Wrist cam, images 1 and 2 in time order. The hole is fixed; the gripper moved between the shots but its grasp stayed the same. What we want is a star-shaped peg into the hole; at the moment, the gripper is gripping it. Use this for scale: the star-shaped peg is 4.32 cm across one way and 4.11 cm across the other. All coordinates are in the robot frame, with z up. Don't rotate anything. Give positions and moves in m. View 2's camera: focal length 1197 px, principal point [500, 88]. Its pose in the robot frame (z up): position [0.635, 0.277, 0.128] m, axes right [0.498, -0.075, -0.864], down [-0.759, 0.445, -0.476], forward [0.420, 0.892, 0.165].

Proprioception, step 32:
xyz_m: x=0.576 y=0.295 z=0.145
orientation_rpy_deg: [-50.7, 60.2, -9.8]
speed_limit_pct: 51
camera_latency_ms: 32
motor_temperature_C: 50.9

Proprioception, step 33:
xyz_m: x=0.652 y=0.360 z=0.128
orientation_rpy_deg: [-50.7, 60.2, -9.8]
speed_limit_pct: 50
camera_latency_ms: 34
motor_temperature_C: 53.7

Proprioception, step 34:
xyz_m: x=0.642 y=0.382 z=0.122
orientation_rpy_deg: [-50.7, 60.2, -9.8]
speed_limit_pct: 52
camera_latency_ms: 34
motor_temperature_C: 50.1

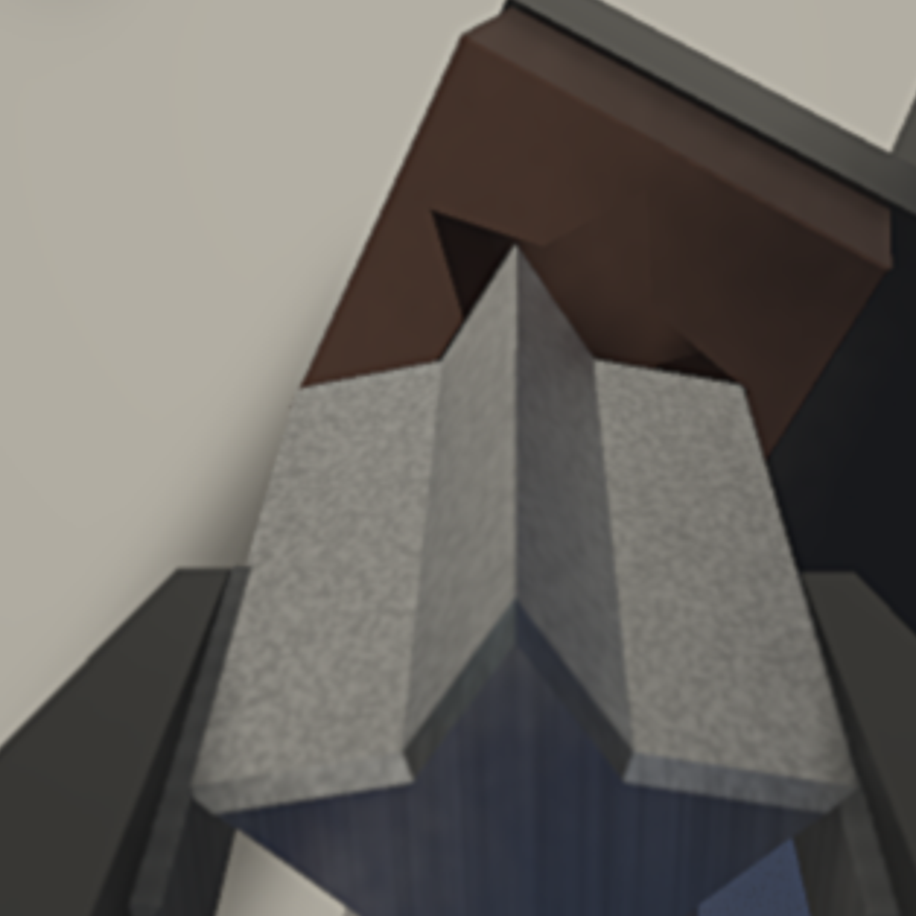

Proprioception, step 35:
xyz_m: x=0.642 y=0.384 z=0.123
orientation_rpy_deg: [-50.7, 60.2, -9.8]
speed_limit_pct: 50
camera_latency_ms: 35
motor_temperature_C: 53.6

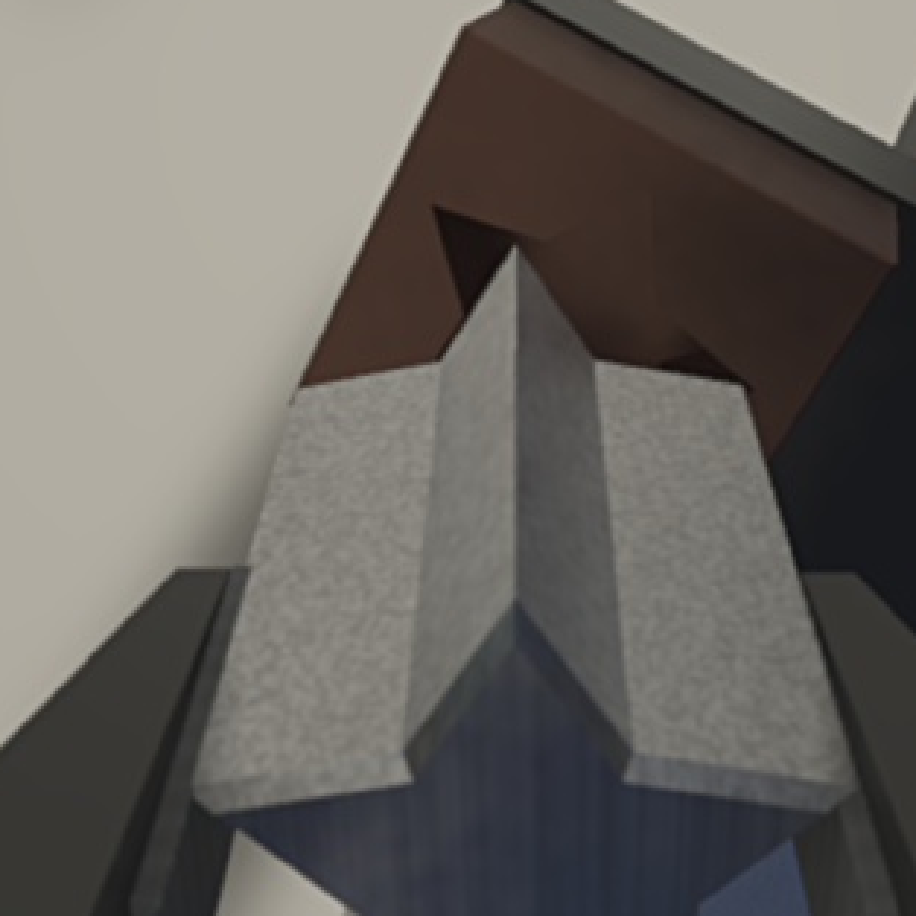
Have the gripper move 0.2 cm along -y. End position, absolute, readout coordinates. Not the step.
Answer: x=0.642 y=0.382 z=0.123
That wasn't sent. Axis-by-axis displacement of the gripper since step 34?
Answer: x=0.000 y=0.002 z=0.001
